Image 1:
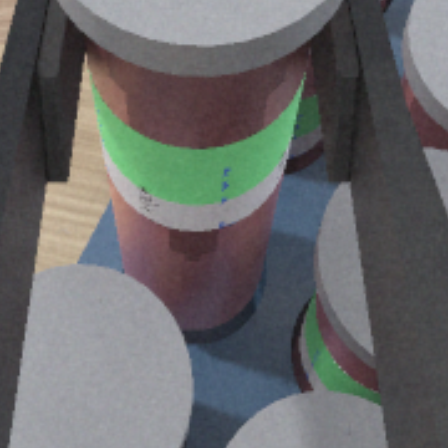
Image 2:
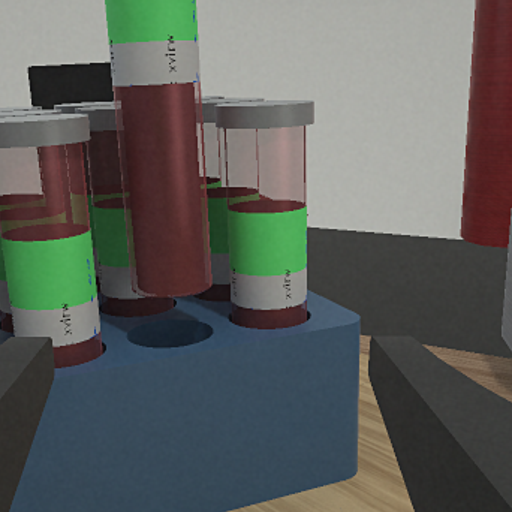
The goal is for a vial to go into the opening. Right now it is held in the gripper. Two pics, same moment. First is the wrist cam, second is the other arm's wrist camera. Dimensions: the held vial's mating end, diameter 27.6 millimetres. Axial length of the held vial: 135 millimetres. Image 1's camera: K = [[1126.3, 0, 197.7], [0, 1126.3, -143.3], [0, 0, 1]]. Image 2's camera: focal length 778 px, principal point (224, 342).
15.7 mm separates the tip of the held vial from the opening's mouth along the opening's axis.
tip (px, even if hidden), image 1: (193, 257)
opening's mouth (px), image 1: (195, 267)
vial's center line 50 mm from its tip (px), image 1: (194, 174)
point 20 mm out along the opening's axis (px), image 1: (195, 241)
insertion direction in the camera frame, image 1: [0.00, 0.56, 0.83]
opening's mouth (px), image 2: (170, 332)
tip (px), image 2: (172, 288)
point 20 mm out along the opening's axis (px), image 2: (166, 277)
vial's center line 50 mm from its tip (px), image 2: (160, 139)
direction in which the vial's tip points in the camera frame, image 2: [0.05, 0.94, 0.34]
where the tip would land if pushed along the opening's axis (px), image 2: (174, 331)
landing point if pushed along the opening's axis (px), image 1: (193, 277)
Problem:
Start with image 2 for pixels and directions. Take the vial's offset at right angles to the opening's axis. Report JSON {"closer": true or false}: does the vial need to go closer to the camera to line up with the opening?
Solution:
{"closer": true}
